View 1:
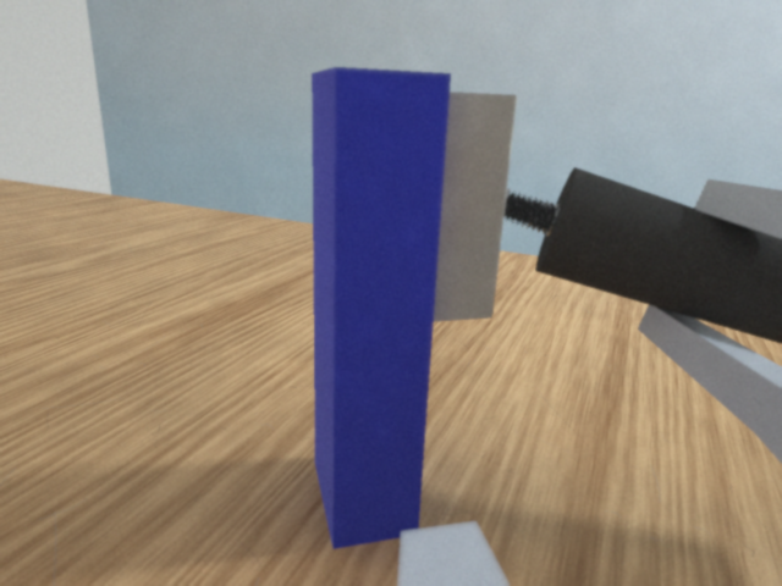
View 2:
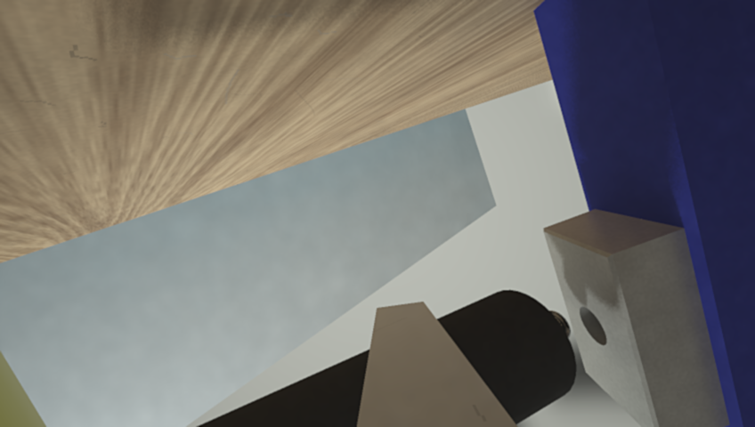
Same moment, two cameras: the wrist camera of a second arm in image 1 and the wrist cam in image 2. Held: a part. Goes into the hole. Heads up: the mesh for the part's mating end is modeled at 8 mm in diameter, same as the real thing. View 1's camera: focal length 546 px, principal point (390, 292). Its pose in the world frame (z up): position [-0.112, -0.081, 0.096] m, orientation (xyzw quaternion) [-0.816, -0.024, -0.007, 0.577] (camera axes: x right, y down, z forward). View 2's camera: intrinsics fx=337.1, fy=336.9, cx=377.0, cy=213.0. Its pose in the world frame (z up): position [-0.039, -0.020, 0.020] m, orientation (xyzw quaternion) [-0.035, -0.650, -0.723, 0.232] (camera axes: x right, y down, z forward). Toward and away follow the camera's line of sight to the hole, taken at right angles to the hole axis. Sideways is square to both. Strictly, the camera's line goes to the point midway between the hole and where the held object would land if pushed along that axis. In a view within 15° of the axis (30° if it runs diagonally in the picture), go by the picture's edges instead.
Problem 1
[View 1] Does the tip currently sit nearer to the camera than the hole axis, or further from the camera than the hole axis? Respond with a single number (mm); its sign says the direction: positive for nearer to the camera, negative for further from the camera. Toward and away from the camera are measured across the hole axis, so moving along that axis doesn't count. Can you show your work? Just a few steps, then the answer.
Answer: View 1: tip at (502, 203), hole at (478, 199)
View 2: tip at (555, 325), hole at (592, 325)
Let g be the gap along the axis, d the offset away from view 1's camera, and s the offset downward in view 1
s ≈ 0.9 mm
In view 1 it looks 5.5 mm out along the axis: 0.91 g - 0.41 d = 5.5
In view 2 it looks -2.7 mm across the axis (down is positive): -0.73 d - 0.68 s = -2.7
Solving: g = 7.3 mm, d = 2.9 mm
=> -2.9
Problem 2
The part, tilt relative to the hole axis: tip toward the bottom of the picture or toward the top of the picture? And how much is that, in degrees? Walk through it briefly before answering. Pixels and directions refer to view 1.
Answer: Tip at (502, 203)
50 mm back along its center line: (721, 273)
If it were straight, that would be at (681, 202)
The difference has a component of 65.5 px toward the bottom of the picture
At about 4.24 px/mm, that's 65.5 / 4.24 = 15.4 mm
Its rear end leans asin(15.4 / 50) = 18° that way, so its tip points toward the top of the picture
=> up, 18 deg
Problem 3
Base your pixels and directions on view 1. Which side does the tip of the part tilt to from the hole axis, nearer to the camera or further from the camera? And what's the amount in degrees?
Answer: further, 26 deg
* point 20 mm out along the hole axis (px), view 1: (558, 199)
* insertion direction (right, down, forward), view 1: [-0.97, 0.05, -0.25]
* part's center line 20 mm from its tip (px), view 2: (500, 354)
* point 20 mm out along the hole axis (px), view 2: (513, 353)
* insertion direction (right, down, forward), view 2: [0.94, -0.35, -0.03]
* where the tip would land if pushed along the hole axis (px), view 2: (583, 315)
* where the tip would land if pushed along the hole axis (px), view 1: (473, 204)
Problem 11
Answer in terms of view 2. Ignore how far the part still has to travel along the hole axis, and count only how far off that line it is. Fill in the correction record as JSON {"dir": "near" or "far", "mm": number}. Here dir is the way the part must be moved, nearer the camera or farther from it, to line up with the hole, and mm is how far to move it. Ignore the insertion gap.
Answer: {"dir": "near", "mm": 1.3}
